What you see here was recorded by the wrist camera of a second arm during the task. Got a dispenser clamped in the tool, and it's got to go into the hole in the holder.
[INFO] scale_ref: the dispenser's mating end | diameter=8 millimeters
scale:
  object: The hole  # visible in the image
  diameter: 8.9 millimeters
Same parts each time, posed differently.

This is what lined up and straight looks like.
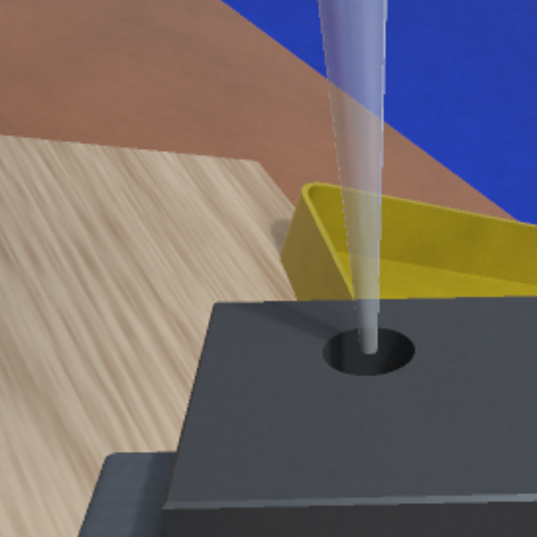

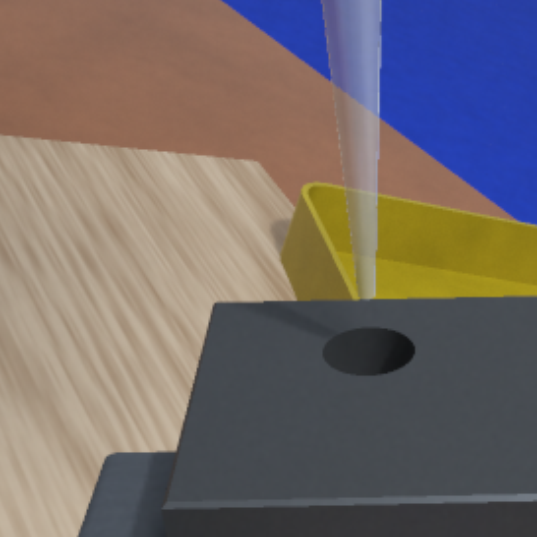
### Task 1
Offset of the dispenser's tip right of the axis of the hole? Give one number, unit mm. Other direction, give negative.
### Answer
0
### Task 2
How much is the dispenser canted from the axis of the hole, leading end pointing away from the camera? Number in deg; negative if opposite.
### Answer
0
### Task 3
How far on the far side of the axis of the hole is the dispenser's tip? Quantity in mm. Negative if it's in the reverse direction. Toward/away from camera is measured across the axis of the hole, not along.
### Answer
0
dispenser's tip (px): [366, 295]
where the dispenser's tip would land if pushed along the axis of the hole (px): [369, 351]

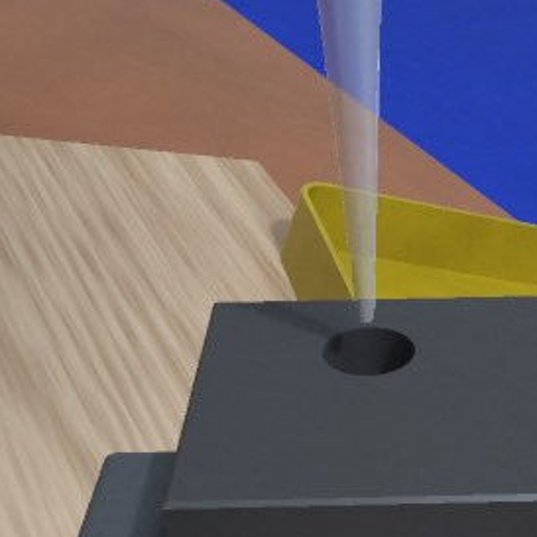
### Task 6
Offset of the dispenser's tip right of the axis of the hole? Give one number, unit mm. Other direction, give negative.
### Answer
0
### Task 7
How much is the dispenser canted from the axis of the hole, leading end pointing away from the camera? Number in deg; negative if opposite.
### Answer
0
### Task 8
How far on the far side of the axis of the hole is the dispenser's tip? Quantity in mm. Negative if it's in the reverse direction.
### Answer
0
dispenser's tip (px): [365, 318]
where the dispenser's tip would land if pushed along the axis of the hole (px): [367, 349]

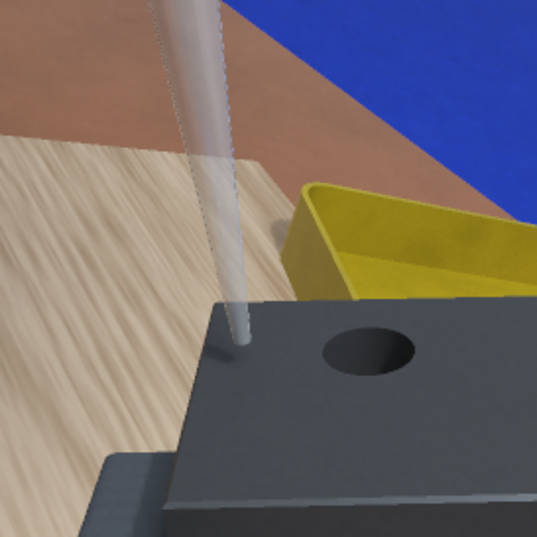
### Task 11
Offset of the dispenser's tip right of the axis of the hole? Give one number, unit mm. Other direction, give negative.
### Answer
-12
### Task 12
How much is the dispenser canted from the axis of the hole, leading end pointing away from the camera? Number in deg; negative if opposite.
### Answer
2
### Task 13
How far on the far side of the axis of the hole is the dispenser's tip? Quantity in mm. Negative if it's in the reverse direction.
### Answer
-1
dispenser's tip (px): [242, 340]
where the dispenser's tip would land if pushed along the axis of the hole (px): [245, 367]

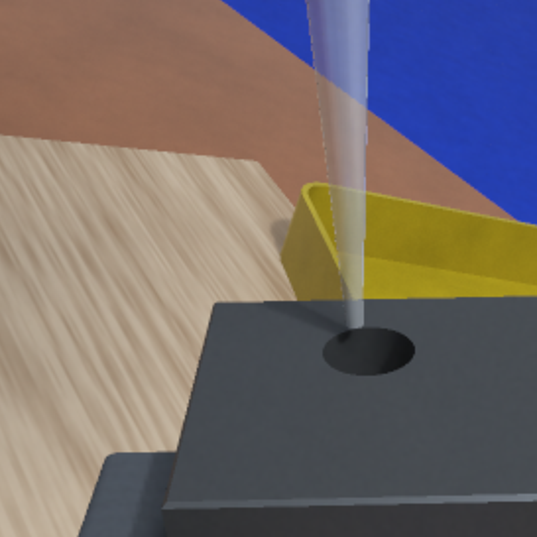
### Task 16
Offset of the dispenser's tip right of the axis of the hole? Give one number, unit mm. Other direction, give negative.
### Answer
-1
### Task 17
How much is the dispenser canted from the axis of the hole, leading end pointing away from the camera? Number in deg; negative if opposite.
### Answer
-1
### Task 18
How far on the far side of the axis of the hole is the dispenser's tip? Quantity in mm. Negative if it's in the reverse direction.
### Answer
3
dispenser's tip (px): [354, 324]
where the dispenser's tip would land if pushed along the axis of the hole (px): [355, 336]
